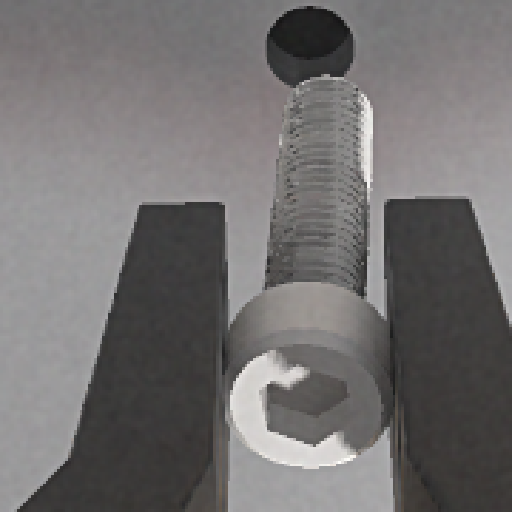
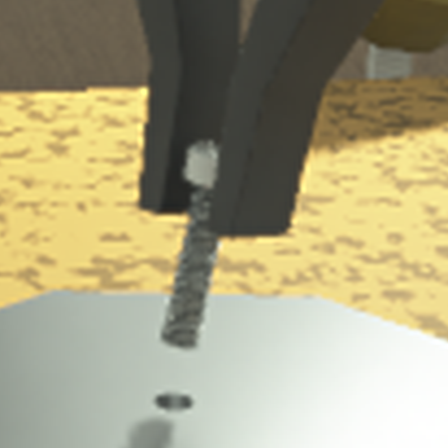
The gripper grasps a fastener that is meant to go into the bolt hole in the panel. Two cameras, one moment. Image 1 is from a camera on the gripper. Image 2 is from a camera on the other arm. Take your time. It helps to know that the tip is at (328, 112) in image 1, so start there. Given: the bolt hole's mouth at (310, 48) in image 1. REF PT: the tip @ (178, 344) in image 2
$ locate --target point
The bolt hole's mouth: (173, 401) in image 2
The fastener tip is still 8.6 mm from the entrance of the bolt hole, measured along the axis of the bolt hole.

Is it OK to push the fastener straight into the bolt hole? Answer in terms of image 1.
Not yet. Tilt the fastener's rear end 4° to the right and 11° toward the viewer, pivoting on its tip. Move the fastener 1.0 mm to the left and 1.6 mm toward the viewer. Then guide it straight in.
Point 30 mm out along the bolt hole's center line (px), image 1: (315, 218)
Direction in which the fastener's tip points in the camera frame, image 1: [0.06, -0.42, 0.90]
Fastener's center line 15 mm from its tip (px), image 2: (199, 249)
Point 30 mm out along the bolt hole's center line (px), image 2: (181, 212)
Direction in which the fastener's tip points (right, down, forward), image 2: [-0.18, 0.94, 0.29]
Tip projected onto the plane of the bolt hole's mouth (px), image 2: (176, 396)
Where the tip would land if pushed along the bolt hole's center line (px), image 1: (325, 69)
